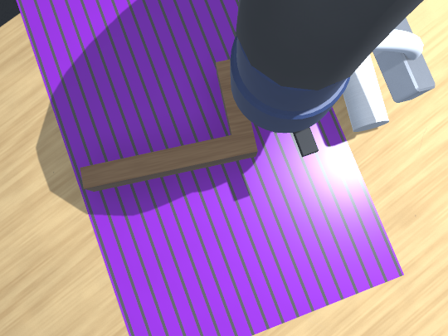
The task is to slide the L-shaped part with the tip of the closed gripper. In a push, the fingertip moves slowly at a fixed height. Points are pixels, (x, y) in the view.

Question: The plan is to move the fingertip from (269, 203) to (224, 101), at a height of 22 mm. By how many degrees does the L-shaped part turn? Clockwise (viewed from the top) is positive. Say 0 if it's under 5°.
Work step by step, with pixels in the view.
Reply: In the view, it goes mostly up.
The center of mass is at (190, 142).
The push's line passes right of the center of mass.
Pushing up, right of the center of mass, turns it counterclockwise.
Answer: -34
